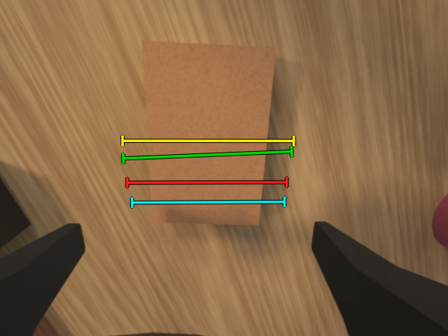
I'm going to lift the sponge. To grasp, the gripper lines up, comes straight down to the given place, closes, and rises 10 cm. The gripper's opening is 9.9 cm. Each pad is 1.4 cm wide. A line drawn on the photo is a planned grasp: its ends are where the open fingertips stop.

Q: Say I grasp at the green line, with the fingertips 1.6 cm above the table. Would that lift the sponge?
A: Yes
